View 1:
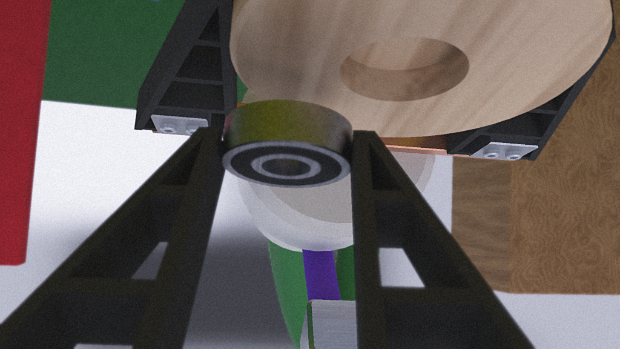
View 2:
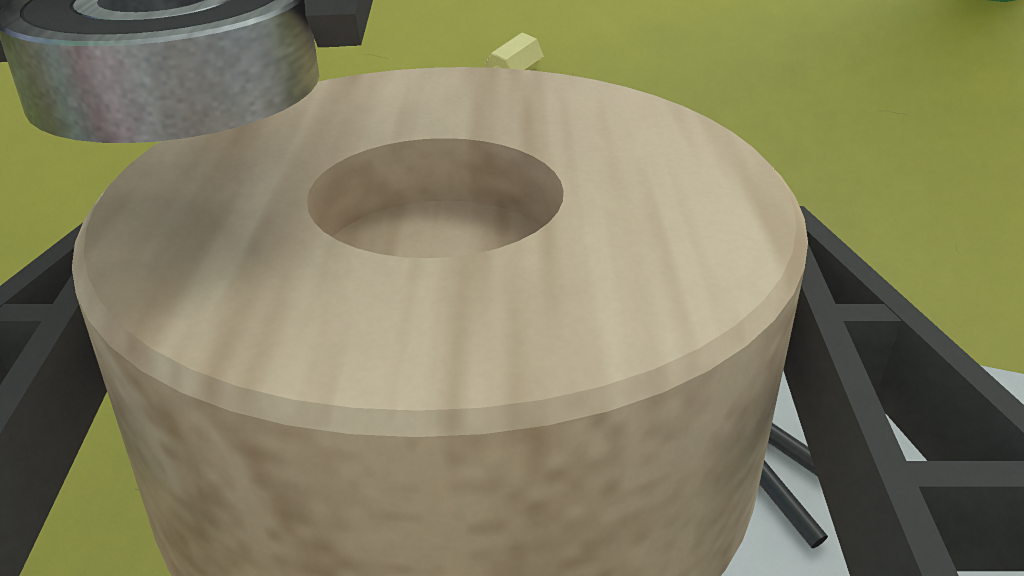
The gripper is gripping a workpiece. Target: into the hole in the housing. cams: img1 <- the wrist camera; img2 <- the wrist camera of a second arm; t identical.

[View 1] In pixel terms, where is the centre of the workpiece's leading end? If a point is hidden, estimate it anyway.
(288,129)

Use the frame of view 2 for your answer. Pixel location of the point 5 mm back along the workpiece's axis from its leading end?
(165,33)

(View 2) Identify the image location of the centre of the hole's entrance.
(436,191)

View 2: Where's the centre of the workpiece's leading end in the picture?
(177,86)

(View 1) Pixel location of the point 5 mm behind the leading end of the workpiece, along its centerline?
(287,152)

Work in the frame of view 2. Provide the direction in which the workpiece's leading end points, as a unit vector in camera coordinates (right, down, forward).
[0.02, 0.84, 0.54]

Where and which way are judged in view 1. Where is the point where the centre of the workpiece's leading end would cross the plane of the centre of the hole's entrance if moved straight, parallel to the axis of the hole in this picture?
(291,72)

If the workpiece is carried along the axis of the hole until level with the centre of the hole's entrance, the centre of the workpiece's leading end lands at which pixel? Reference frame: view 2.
(204,210)

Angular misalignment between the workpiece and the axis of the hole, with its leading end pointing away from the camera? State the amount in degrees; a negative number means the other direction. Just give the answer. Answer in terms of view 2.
-1

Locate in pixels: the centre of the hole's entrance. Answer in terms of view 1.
(403,72)

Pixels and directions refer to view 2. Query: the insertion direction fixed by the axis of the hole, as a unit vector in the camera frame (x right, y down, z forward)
[0.00, 0.83, 0.55]

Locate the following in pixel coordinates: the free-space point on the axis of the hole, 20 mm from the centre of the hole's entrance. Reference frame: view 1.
(405,162)

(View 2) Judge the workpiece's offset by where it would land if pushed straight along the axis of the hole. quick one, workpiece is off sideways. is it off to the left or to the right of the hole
to the left
